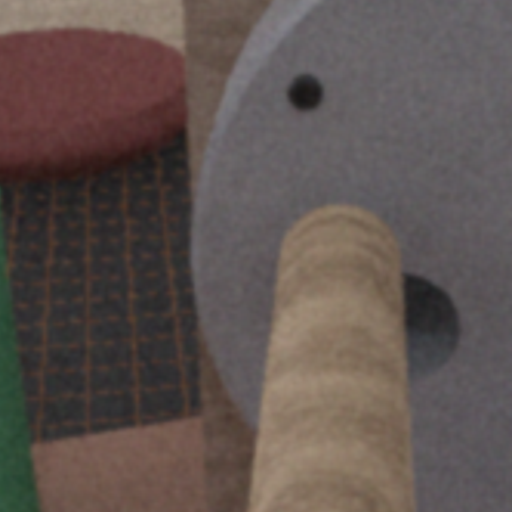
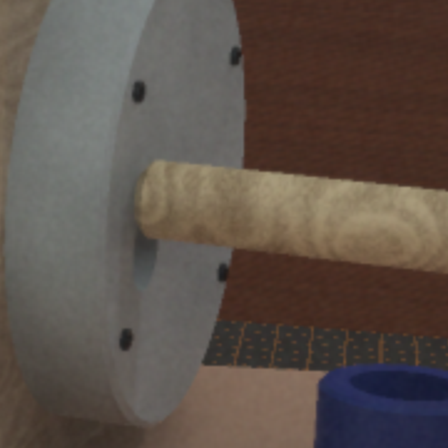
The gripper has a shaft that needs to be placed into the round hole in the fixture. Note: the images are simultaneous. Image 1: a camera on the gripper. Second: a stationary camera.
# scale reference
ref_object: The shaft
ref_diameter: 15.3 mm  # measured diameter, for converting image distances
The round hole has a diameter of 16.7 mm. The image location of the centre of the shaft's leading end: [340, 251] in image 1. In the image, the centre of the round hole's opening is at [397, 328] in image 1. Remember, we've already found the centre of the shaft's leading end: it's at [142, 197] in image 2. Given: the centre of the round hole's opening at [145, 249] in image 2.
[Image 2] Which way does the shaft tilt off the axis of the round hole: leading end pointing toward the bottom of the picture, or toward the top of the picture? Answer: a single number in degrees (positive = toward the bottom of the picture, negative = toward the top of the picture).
0

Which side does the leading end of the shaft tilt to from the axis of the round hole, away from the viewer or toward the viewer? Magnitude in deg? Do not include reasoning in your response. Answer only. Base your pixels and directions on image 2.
1° toward
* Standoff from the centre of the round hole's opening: 1.1 mm
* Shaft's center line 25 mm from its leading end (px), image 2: [266, 211]
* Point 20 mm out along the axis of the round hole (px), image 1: [399, 418]

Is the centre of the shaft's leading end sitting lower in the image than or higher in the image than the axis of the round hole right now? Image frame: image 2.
Higher

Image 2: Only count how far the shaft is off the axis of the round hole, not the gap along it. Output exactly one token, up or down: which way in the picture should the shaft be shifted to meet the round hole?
down

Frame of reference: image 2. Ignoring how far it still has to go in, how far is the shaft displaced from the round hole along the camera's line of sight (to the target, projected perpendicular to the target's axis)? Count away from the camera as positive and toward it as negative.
-9.7 mm
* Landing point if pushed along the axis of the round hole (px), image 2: [137, 197]
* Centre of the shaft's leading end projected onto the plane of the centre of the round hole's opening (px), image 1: [340, 247]
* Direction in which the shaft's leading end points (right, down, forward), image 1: [0.06, -0.37, 0.93]
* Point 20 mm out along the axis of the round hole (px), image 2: [242, 260]

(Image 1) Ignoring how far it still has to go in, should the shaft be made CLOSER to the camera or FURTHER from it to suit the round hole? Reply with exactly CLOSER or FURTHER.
FURTHER

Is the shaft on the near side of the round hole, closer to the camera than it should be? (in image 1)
Yes
